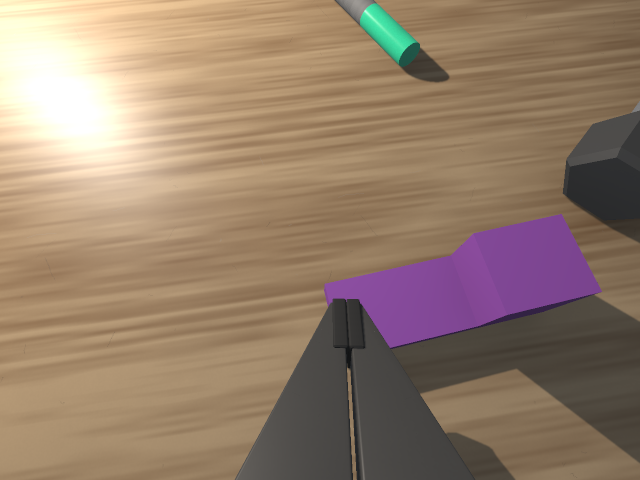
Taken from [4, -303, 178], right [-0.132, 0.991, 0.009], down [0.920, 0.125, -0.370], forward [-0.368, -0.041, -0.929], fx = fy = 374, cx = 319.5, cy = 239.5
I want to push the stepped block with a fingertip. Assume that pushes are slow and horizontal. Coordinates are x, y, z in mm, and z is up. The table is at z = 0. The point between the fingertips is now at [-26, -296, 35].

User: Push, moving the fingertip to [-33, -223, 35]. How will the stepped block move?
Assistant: It slides, and turns counterclockwise by about 20° (seen from above).

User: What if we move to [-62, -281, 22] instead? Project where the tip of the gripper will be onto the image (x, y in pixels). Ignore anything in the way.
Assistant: [384, 239]

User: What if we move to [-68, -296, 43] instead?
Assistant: [357, 201]

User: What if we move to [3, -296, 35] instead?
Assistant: [336, 389]

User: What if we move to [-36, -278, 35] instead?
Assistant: [394, 288]

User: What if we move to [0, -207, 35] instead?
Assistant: [589, 413]

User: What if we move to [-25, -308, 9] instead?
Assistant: [315, 319]
